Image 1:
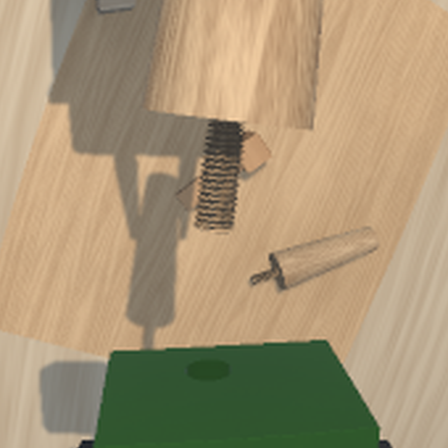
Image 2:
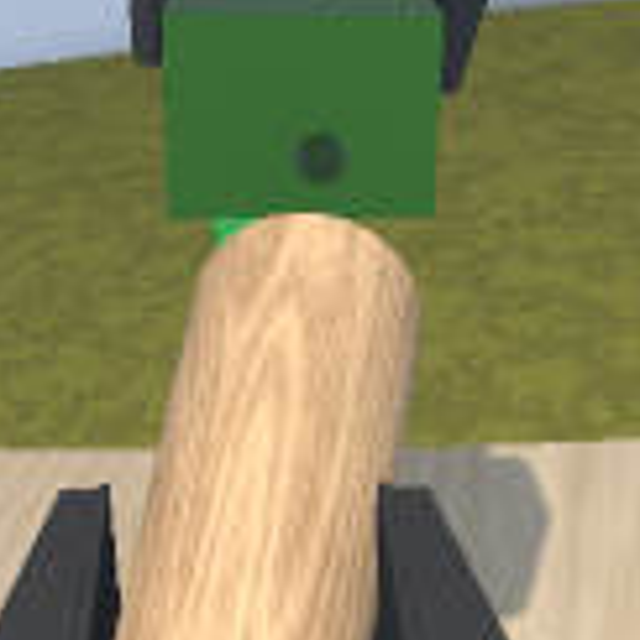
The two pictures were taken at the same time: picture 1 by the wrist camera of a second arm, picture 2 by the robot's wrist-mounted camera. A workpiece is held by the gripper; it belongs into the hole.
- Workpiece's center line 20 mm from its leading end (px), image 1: [231, 89]
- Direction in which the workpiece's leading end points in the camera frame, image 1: [-0.13, 0.93, 0.35]
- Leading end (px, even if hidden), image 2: [318, 254]
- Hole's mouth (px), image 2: [320, 158]

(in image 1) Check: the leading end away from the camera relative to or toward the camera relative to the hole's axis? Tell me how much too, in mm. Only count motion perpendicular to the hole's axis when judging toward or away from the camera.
Away, 4.6 mm
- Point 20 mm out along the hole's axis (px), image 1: [204, 237]
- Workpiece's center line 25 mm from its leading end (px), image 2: [298, 360]
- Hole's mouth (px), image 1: [208, 369]
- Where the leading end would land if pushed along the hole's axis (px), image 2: [308, 190]
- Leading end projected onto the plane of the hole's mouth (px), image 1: [216, 356]

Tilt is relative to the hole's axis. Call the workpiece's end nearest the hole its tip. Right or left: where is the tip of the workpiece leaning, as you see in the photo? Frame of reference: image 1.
left

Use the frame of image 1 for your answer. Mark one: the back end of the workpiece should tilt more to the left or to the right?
left
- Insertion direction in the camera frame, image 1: [0.01, 0.93, 0.37]
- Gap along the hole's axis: 20.2 mm
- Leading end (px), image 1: [213, 228]

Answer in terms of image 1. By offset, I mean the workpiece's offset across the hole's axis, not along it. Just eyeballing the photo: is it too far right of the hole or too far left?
It's too far right.

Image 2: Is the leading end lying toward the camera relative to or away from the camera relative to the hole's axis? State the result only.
Away

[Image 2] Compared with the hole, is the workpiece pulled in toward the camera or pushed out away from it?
Pushed out
